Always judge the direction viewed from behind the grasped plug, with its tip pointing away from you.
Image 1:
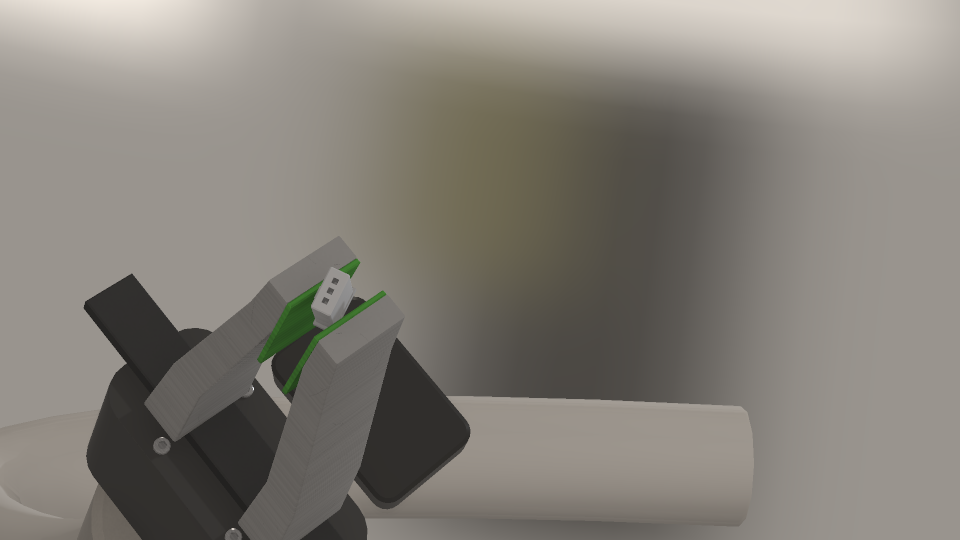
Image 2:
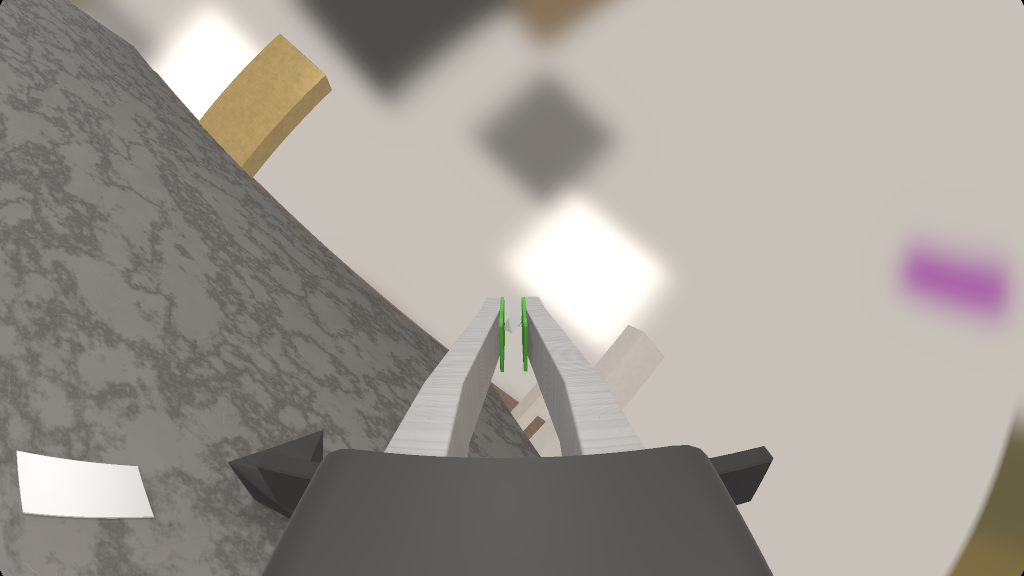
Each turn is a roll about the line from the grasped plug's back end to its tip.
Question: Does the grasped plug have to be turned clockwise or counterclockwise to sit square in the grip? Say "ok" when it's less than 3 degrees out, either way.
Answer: Counterclockwise
